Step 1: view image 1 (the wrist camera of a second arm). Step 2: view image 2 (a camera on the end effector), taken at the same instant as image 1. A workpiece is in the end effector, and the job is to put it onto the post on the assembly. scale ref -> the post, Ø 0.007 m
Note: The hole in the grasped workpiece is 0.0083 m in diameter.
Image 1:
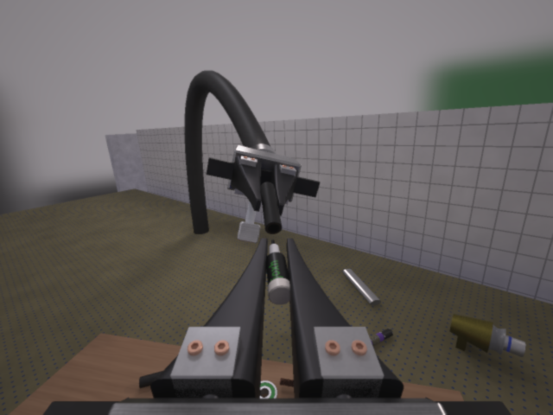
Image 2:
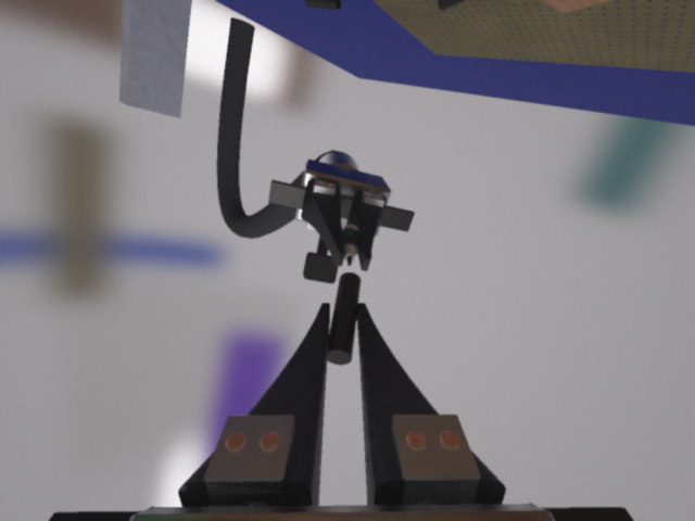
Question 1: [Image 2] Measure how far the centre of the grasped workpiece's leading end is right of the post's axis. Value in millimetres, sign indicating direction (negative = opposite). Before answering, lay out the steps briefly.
Leading end at (350, 279), post at (349, 264)
Gap along the axis ≈ 11.0 mm
Pushed straight on, it lands at (350, 270)
Its miss has a component of 1.1 px right
Scale that way ≈ 1.68 px/mm
Offset = 1.1 / 1.68 = 0.7 mm
So: 0.7
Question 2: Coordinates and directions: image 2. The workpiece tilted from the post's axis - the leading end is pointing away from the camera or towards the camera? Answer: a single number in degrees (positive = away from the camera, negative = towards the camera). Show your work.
Leading end at (350, 279)
50 mm back along its center line: (338, 357)
If it were straight, that would be at (349, 339)
The difference has a component of 21.7 px away from the camera
At about 1.74 px/mm, that's 21.7 / 1.74 = 12.5 mm
Its back end leans asin(12.5 / 50) = 14° that way, so its leading end points towards the camera
So: -14
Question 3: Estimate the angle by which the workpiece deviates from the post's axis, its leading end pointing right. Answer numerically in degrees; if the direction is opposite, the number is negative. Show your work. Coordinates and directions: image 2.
Leading end at (350, 279)
50 mm back along its center line: (338, 357)
If it were straight, that would be at (349, 339)
The difference has a component of 10.5 px left
At about 2.27 px/mm, that's 10.5 / 2.27 = 4.6 mm
Its back end leans asin(4.6 / 50) = 5° that way, so its leading end points right
So: 5
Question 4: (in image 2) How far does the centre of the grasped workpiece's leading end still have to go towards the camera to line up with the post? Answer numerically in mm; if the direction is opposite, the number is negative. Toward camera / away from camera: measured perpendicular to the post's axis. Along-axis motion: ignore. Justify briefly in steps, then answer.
Leading end at (350, 279), post at (349, 264)
Gap along the axis ≈ 11.0 mm
Pushed straight on, it lands at (350, 270)
Its miss has a component of 5.5 px away from the camera
Scale that way ≈ 1.47 px/mm
Offset = 5.5 / 1.47 = 3.7 mm
So: 3.7
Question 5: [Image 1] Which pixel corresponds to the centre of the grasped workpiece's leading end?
(273, 228)
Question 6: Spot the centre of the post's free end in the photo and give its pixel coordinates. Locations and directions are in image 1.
(272, 241)
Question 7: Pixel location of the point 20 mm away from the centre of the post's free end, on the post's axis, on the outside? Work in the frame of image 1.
(270, 226)
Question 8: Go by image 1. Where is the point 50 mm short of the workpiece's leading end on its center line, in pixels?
(267, 188)
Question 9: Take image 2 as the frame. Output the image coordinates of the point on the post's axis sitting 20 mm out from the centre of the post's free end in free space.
(349, 282)
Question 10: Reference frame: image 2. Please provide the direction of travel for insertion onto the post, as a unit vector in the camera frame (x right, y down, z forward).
[0.02, -0.45, 0.89]
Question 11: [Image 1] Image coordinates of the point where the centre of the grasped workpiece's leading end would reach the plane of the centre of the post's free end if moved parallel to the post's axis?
(274, 236)
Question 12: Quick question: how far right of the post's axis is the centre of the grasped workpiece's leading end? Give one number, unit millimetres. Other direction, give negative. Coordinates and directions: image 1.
1.9
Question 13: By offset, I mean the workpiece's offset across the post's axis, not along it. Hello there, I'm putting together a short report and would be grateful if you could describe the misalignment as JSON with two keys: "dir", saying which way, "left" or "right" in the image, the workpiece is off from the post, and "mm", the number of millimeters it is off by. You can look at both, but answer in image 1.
{"dir": "right", "mm": 1.9}
